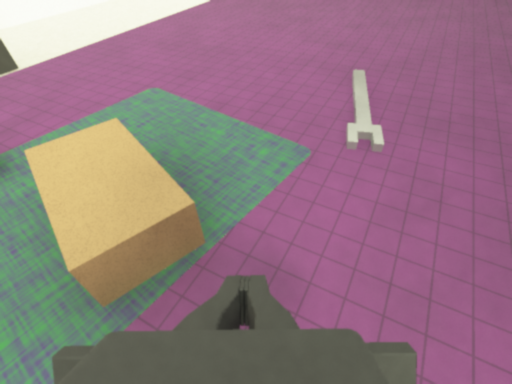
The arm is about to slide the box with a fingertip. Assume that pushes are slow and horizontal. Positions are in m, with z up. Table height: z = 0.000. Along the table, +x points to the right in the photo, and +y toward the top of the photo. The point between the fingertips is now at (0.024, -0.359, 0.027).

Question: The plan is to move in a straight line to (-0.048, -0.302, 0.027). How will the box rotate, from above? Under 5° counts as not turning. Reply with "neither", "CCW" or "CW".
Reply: neither

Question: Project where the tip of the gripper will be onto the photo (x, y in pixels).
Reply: (139, 210)

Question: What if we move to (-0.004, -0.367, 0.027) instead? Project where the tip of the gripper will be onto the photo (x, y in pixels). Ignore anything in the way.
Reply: (188, 308)
